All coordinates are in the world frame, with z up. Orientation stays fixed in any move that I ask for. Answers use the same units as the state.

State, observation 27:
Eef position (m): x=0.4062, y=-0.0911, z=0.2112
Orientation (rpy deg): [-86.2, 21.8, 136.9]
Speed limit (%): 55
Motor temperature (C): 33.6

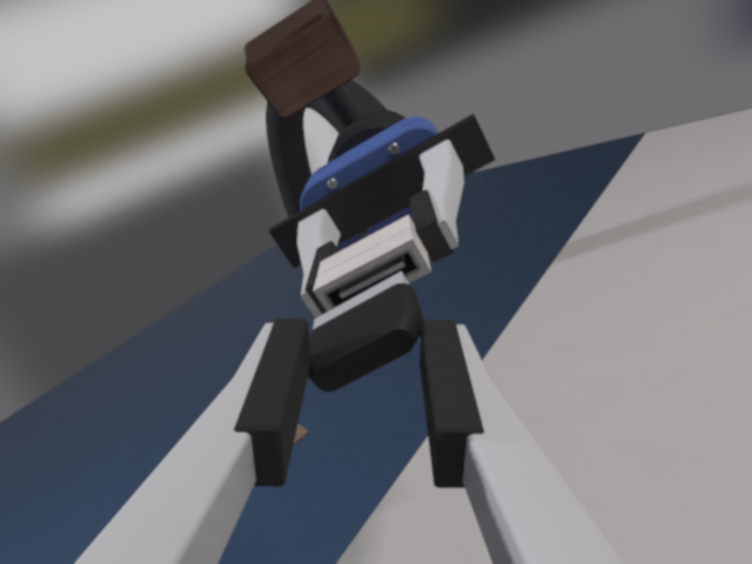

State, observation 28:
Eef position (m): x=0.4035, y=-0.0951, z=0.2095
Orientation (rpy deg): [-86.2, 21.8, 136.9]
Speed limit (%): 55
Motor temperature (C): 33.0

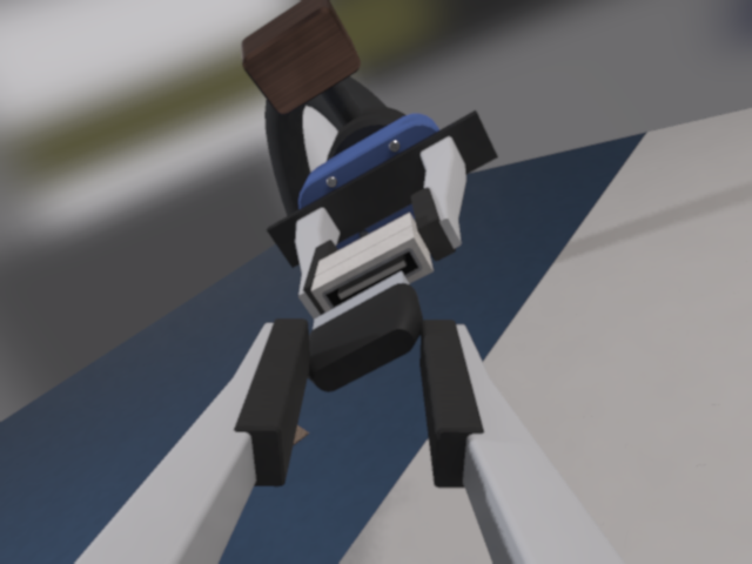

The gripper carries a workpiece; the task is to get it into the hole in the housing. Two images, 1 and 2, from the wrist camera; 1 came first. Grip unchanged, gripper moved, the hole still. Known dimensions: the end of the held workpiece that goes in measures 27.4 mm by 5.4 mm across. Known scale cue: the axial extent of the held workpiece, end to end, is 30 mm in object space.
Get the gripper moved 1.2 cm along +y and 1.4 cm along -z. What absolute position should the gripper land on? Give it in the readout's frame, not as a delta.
x=0.4035, y=-0.0831, z=0.1955
